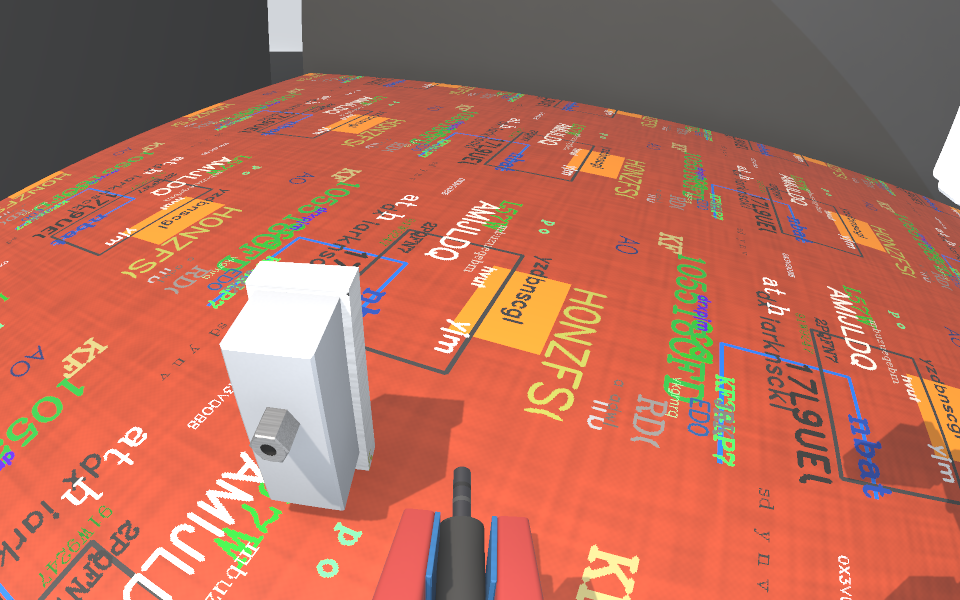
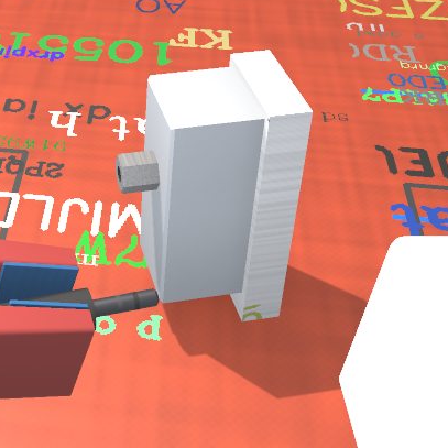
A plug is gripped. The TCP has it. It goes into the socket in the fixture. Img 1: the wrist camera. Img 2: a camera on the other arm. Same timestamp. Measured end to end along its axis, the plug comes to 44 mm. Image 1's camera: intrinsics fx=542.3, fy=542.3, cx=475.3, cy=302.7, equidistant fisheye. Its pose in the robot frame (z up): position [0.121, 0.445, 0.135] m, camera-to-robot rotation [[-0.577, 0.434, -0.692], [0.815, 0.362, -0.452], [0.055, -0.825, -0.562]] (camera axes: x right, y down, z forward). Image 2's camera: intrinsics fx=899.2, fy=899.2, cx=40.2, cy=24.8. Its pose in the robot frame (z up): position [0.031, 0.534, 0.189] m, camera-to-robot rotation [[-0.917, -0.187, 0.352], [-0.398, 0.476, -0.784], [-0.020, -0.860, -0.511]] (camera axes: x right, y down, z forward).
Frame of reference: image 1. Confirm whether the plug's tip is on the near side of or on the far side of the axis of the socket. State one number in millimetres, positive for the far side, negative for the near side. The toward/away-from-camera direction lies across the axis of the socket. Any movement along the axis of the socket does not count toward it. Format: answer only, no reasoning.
-14.4
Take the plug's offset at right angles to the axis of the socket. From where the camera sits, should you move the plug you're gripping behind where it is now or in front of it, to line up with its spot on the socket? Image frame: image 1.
Behind
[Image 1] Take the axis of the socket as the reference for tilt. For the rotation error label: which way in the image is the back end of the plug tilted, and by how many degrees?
Right, 3.3°
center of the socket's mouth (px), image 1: (268, 450)
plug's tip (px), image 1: (462, 470)
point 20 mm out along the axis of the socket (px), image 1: (239, 523)
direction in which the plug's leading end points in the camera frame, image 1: [-0.01, -0.57, 0.82]
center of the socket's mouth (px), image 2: (119, 174)
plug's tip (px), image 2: (156, 296)
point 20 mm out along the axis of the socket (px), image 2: (39, 183)
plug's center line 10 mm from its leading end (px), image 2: (109, 305)
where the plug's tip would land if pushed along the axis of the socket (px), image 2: (167, 295)
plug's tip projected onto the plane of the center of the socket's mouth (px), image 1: (462, 461)
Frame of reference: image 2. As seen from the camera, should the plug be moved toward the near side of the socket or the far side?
far
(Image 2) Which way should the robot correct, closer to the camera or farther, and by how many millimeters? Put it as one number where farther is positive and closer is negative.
+33.4 mm
